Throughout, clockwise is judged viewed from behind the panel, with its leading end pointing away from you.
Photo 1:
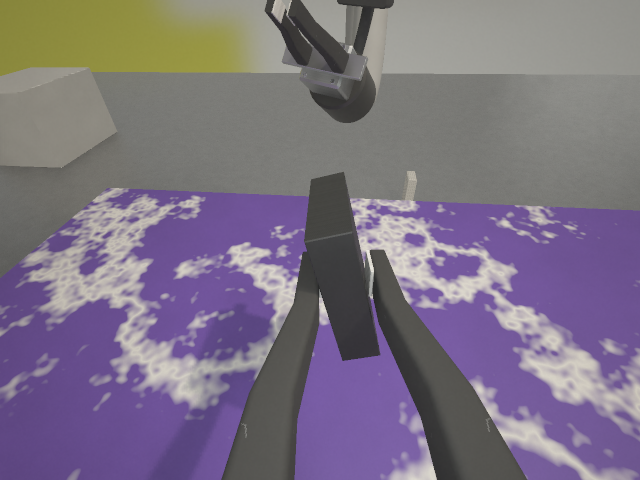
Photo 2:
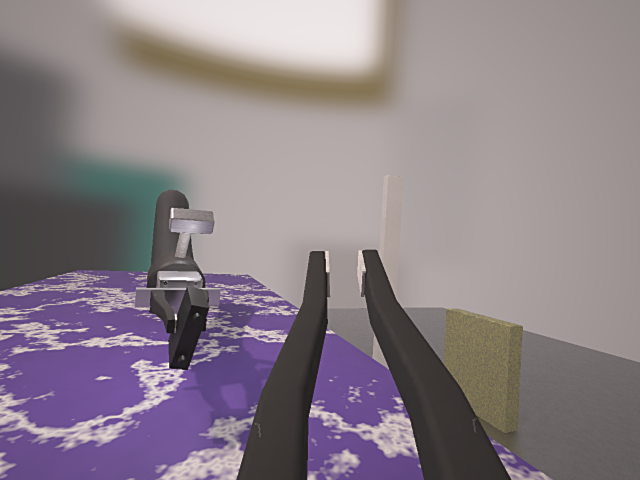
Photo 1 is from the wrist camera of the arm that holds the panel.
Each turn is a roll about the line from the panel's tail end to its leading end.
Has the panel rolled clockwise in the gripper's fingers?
no

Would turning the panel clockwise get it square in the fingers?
yes
